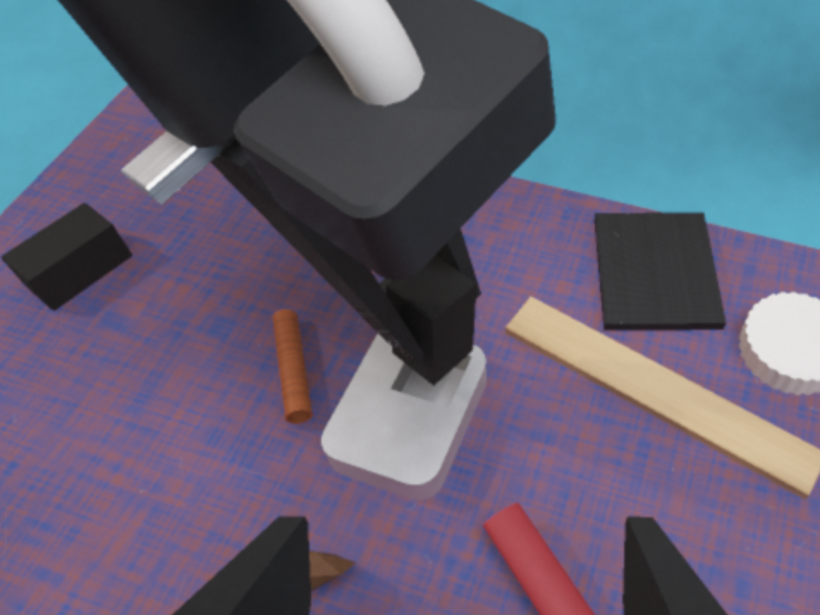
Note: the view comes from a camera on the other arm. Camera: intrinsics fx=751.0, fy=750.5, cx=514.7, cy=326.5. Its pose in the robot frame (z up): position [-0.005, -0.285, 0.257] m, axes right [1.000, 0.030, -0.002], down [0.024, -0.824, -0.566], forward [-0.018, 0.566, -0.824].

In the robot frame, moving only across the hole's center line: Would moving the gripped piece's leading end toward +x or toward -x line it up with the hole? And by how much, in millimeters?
-x, 1.7 mm
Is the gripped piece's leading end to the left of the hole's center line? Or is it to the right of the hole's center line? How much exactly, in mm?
right, 1.8 mm
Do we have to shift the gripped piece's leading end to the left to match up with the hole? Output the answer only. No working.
yes
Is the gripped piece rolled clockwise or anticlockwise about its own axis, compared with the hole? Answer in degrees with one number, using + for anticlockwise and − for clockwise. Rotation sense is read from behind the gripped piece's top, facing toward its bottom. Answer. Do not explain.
-21
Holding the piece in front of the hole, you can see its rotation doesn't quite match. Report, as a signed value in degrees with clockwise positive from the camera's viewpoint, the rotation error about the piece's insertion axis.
+21 degrees
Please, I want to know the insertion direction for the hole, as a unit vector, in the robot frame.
[0.00, 0.00, -1.00]
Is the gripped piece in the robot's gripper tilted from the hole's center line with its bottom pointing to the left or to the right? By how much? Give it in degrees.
left, 5 degrees
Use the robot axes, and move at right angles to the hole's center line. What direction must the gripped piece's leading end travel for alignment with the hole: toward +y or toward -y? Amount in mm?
-y, 0.4 mm
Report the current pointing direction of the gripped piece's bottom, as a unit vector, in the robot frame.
[-0.08, -0.04, -1.00]
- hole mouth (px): (431, 372)
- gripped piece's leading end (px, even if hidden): (432, 353)
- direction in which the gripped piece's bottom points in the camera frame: [-0.08, 0.59, 0.80]
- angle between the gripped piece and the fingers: 19 degrees
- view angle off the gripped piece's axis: 35 degrees
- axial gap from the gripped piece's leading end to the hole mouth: 14.5 mm
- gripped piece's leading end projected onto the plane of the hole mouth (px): (436, 371)
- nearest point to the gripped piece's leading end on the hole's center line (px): (428, 353)
